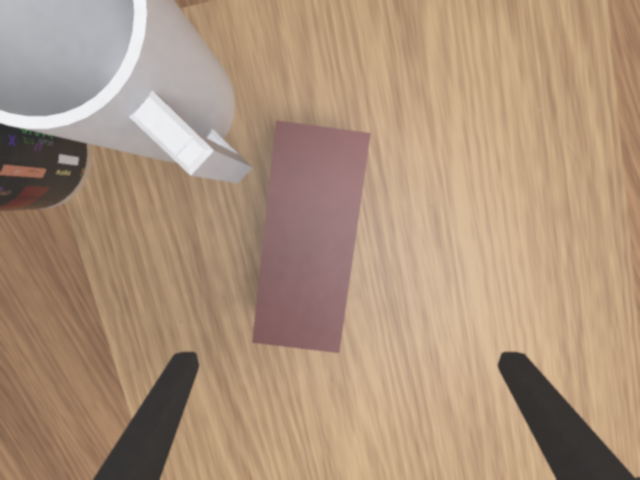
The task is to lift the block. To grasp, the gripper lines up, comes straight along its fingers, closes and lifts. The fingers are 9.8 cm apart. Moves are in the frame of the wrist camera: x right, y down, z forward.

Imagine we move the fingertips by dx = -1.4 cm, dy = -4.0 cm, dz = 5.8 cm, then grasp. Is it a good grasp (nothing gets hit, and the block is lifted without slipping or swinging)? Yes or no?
No
